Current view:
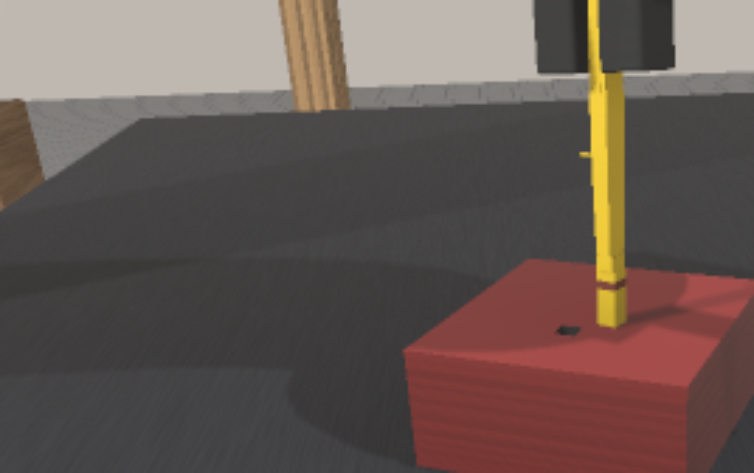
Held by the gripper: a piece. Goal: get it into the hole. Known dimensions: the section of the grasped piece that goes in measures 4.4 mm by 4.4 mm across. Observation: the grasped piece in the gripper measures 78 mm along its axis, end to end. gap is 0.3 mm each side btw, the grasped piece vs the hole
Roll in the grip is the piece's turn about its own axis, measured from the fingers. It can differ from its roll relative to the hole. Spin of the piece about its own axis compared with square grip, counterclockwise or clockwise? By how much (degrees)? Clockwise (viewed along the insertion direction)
Hard to tell from this view: probably between 25 deg clockwise and 40 deg counterclockwise. A closer look or another angle would help.
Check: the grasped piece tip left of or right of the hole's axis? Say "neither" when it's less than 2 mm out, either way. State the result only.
right
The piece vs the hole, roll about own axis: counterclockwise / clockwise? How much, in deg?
Hard to tell from this view: somewhere between 56 deg clockwise and 9 deg counterclockwise. A closer look or another angle would help.
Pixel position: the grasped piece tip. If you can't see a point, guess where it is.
(612, 323)
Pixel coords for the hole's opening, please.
(568, 330)
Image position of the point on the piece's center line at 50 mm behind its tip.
(606, 85)
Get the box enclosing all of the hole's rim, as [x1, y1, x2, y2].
[553, 325, 583, 336]
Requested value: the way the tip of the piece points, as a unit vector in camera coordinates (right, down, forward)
[0.02, 0.90, 0.44]
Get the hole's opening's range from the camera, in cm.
23.1 cm
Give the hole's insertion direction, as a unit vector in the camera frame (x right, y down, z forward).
[0.02, 0.90, 0.44]
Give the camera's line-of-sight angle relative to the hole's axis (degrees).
68 deg
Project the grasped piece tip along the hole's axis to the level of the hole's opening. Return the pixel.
(612, 323)
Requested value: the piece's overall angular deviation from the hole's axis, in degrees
0 deg
